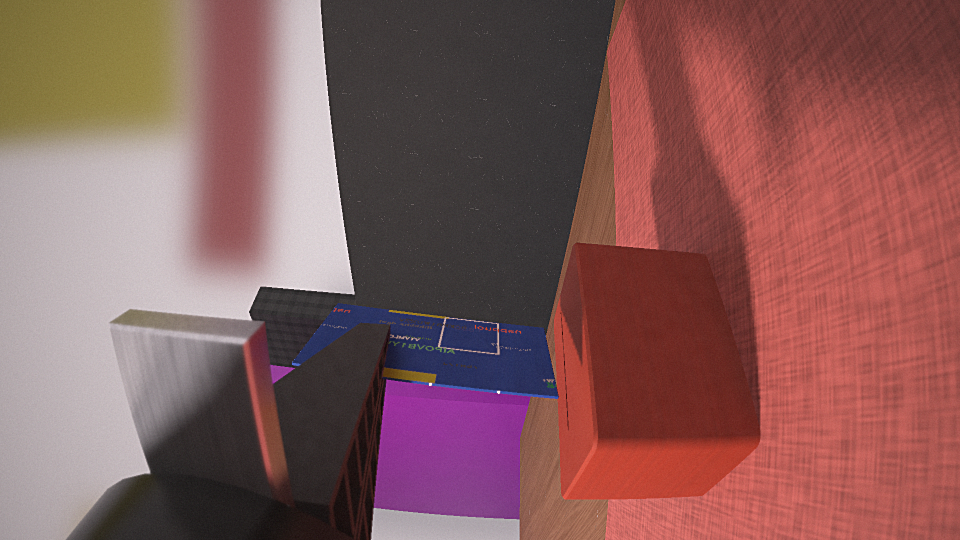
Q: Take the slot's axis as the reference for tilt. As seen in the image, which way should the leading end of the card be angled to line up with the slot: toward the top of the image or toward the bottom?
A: top

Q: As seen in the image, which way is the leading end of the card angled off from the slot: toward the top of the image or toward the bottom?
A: bottom

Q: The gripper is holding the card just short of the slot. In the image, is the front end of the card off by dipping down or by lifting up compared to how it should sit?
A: down

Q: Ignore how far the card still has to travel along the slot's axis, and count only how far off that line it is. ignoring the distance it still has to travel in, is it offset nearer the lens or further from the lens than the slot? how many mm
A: nearer the lens, 9 mm

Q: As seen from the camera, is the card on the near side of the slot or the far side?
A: near

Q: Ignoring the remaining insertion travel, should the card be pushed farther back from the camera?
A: Yes.

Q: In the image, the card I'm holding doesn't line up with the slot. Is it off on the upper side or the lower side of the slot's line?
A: upper

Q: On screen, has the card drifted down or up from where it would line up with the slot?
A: Up
